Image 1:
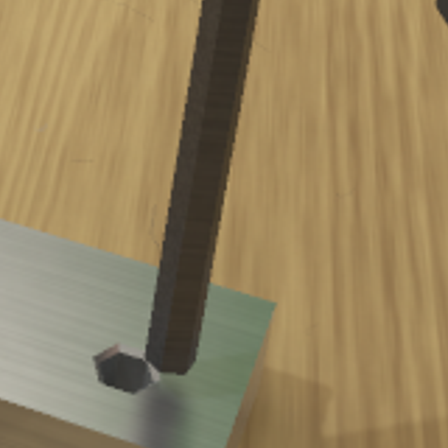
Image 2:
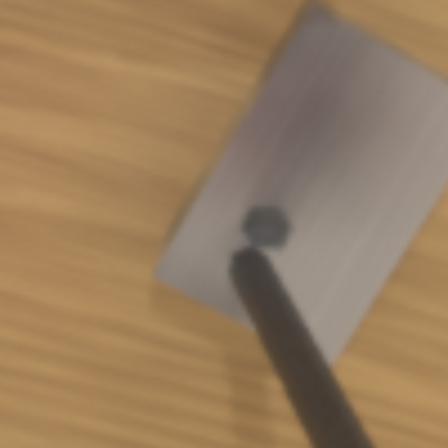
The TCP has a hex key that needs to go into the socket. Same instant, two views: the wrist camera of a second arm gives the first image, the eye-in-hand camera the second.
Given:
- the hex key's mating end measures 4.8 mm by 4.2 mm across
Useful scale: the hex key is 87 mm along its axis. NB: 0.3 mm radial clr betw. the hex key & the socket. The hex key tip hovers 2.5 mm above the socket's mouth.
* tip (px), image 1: [169, 362]
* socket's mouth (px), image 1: [126, 368]
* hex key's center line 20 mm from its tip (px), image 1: [201, 171]
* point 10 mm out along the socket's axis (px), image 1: [138, 287]
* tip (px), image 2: [247, 264]
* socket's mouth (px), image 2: [265, 230]
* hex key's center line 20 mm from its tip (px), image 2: [281, 328]
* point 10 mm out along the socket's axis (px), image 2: [267, 253]
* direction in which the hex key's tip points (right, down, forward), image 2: [-0.27, -0.49, 0.83]
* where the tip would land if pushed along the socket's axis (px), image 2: [247, 258]
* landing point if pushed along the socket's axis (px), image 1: [166, 381]

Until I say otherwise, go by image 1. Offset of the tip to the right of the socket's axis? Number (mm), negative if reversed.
3.8

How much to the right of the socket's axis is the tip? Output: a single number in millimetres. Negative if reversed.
3.8

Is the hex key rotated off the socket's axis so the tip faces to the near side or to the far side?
near side

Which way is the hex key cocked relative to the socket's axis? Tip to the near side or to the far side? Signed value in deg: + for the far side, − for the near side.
-9

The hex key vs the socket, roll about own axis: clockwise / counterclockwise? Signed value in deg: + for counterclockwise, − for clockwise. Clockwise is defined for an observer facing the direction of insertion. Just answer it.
23

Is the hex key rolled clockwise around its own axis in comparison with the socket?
no

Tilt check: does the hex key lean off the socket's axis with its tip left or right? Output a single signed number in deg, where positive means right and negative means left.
0

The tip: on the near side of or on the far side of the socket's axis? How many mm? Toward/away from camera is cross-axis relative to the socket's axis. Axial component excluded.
0.8 mm to the near side

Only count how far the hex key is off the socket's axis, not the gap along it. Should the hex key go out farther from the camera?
Yes
